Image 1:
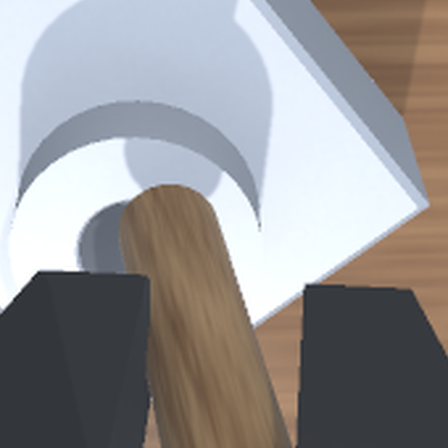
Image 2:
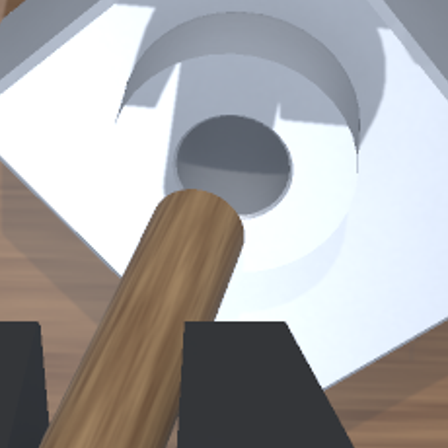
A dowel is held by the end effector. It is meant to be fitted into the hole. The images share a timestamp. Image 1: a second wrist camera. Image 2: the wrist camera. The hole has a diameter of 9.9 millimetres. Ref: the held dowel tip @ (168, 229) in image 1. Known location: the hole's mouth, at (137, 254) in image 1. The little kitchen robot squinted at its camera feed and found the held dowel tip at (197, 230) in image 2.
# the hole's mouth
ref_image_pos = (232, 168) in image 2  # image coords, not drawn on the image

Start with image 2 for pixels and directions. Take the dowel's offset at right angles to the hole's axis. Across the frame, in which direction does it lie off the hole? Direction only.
left
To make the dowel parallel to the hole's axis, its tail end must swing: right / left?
Right
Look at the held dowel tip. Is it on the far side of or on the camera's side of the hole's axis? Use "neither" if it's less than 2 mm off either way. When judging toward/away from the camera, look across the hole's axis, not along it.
Far side
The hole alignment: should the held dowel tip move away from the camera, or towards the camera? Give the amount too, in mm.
Towards, 4.6 mm
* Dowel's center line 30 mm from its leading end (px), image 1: (221, 428)
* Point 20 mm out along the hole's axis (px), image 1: (129, 375)
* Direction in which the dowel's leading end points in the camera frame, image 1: [-0.22, -0.51, 0.83]
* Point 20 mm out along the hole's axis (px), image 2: (210, 302)
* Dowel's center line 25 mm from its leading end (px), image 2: (119, 410)
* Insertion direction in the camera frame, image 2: [0.09, -0.63, 0.78]
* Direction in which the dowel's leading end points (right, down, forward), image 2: [0.21, -0.61, 0.76]
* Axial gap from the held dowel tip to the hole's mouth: 3.6 mm
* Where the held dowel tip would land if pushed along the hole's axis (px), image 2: (202, 208)
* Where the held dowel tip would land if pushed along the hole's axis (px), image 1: (168, 210)
